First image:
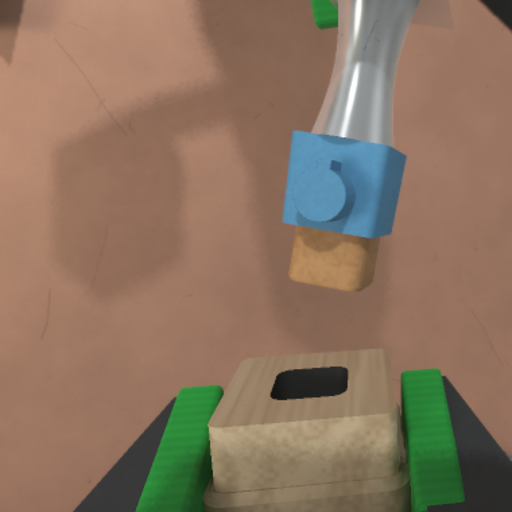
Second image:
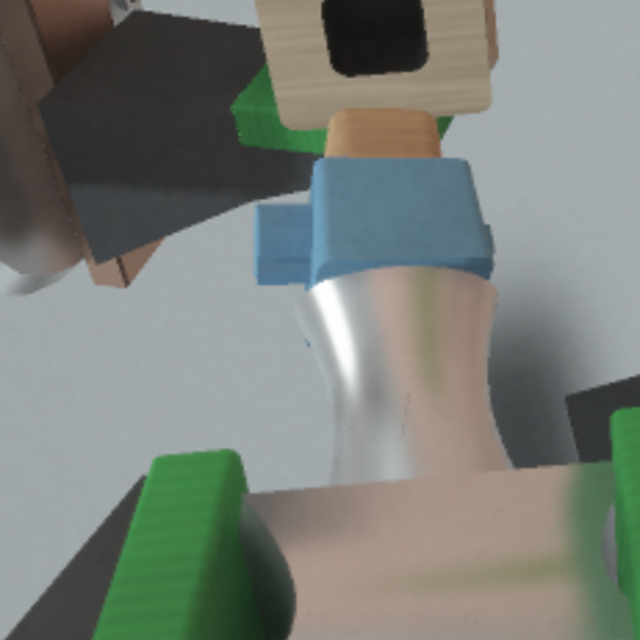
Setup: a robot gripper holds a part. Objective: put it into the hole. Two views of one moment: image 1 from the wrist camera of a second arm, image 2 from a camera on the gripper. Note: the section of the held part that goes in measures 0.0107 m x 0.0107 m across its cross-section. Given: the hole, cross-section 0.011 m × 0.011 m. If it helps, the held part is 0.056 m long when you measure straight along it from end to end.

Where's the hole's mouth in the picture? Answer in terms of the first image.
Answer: (310, 382)
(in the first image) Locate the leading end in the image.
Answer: (331, 281)
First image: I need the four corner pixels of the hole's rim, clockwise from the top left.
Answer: (278, 370), (348, 365), (347, 395), (267, 401)
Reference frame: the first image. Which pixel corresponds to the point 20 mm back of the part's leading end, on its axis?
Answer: (353, 146)
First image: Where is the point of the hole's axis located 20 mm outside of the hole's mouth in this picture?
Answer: (302, 251)
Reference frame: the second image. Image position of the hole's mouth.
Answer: (375, 33)
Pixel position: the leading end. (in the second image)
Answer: (378, 142)
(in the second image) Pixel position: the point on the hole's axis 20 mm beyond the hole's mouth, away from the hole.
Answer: (374, 138)
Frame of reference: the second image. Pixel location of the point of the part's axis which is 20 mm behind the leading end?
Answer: (399, 301)
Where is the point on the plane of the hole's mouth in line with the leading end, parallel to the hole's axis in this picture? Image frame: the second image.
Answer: (379, 63)
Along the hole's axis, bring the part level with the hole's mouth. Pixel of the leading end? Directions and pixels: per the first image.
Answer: (337, 380)
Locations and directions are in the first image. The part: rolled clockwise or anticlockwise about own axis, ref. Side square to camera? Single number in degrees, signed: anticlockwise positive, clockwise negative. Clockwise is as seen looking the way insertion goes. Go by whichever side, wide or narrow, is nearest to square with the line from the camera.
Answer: -15
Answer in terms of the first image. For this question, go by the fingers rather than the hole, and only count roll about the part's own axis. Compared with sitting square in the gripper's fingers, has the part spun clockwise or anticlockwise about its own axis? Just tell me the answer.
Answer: Clockwise
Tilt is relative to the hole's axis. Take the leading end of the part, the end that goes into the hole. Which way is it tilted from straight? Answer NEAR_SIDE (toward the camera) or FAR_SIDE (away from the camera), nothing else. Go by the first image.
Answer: NEAR_SIDE
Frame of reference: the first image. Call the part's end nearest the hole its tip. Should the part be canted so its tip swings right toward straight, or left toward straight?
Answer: Right
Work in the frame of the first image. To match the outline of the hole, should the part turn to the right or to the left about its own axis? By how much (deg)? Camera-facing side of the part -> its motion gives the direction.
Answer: Right, 14 deg
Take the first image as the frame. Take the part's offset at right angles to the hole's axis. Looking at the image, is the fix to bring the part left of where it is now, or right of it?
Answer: The fix is to bring it left.
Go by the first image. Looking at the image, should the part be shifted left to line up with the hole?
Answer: Yes
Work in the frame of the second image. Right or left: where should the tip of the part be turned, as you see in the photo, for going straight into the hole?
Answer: right
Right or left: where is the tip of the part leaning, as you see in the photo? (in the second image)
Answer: left
